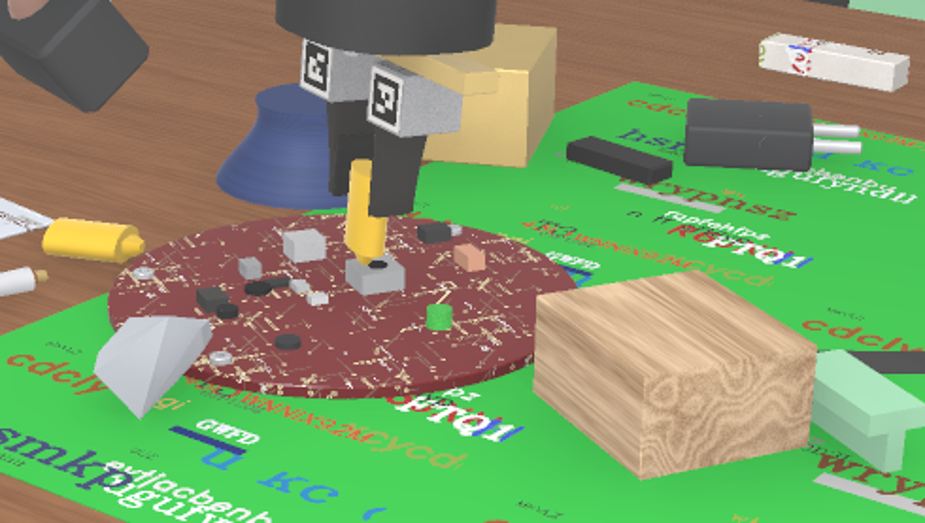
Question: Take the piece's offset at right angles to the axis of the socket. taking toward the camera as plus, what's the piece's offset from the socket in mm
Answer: +2 mm

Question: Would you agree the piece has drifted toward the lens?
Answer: Yes

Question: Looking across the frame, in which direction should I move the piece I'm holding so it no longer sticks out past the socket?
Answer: To the right.

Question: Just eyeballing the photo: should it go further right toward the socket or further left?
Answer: It should go further right.

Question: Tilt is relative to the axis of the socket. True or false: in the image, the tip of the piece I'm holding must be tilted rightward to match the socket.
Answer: True

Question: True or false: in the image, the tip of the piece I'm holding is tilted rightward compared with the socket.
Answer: False

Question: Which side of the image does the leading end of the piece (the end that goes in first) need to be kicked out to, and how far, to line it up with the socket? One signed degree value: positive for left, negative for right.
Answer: -4.9°
